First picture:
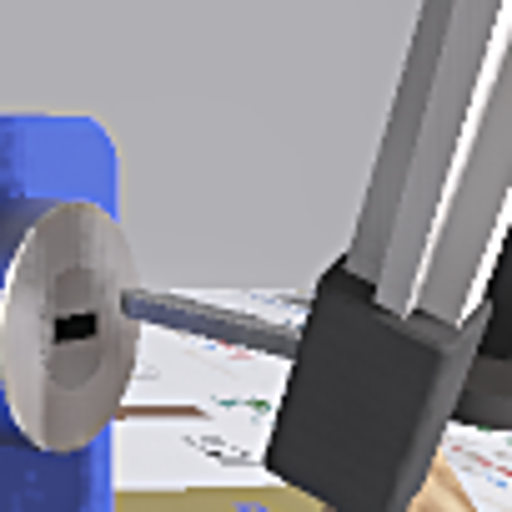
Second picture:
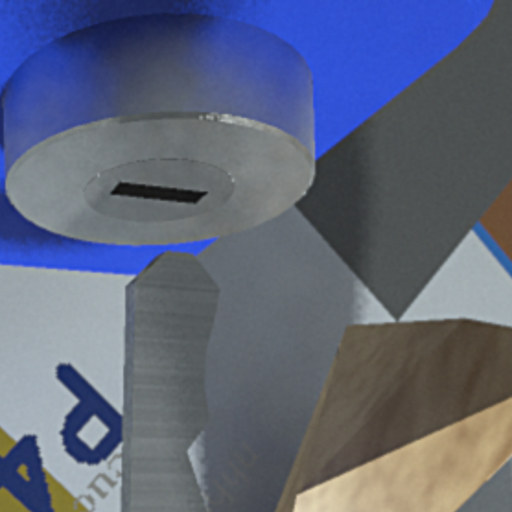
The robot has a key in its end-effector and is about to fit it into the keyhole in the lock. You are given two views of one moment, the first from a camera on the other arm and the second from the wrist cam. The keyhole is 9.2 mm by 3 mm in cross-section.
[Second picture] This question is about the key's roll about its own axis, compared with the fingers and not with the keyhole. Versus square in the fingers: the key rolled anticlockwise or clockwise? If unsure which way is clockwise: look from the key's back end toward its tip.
clockwise
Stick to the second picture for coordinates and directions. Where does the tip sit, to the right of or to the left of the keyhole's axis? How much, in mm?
right, 1 mm
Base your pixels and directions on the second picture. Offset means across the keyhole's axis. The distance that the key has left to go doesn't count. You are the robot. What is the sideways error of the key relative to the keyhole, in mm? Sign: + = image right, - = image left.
+1 mm
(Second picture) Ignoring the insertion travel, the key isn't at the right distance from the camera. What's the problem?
It's too close to the camera.
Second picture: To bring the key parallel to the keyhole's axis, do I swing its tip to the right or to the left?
left
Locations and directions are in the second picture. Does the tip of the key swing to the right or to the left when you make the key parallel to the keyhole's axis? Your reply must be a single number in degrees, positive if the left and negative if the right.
3
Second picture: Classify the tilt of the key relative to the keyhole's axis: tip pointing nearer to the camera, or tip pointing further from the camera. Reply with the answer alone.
nearer
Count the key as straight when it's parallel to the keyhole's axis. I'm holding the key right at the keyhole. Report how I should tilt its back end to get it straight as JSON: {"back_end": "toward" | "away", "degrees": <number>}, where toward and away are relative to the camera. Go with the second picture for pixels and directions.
{"back_end": "toward", "degrees": 7}
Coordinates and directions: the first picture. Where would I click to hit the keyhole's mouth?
(75, 327)
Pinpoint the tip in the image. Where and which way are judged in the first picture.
(127, 299)
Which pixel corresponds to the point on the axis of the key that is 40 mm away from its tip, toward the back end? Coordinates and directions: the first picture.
(439, 378)
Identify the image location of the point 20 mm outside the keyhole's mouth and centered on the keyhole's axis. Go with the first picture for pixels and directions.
(222, 342)
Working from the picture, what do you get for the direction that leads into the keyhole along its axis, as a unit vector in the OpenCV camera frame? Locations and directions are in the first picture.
[-0.85, -0.10, 0.51]
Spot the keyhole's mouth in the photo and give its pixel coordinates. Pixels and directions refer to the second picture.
(158, 192)
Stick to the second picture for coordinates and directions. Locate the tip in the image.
(174, 254)
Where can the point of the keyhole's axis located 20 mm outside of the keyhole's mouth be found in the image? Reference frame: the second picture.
(164, 398)
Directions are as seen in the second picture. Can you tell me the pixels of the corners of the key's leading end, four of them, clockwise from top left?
(156, 255), (167, 250), (192, 253), (181, 258)
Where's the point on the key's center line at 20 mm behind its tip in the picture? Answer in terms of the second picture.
(168, 470)
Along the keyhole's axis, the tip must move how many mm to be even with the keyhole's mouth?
7 mm
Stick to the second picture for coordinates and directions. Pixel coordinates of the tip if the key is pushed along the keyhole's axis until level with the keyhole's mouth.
(172, 175)
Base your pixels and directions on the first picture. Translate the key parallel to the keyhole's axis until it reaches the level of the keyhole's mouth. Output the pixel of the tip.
(74, 294)
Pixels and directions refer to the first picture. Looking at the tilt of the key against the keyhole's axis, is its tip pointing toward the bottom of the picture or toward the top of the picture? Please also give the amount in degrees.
up, 8 degrees
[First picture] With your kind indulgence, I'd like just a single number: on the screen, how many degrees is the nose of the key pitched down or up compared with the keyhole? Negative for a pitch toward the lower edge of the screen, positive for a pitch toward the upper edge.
+8°
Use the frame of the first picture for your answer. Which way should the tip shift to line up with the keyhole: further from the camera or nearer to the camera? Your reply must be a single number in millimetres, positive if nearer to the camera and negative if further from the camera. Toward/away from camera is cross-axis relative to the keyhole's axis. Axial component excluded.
-1
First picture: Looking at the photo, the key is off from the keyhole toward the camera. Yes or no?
Yes
